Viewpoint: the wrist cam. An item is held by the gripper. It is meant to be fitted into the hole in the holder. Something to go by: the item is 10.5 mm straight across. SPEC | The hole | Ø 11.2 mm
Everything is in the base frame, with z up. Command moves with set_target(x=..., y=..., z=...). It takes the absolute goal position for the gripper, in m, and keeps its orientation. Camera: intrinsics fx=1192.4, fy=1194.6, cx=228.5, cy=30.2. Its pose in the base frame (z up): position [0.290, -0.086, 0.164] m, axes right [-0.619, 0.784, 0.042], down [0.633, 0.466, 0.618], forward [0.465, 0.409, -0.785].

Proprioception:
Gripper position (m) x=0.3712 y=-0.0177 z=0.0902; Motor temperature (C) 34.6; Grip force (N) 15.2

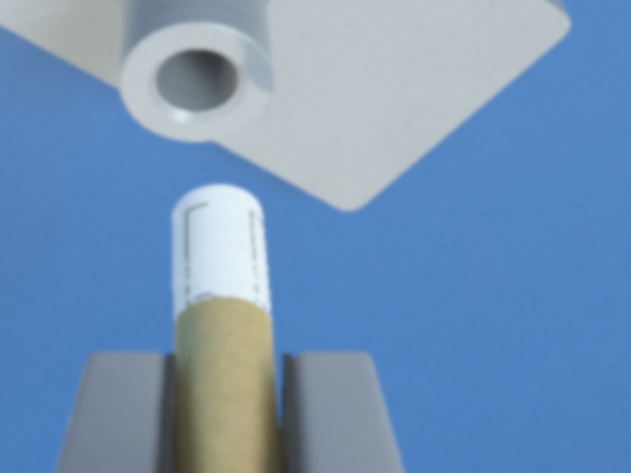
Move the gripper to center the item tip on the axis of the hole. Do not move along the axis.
set_target(x=0.3720, y=-0.0194, z=0.0902)
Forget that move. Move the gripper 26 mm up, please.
set_target(x=0.3712, y=-0.0177, z=0.1162)
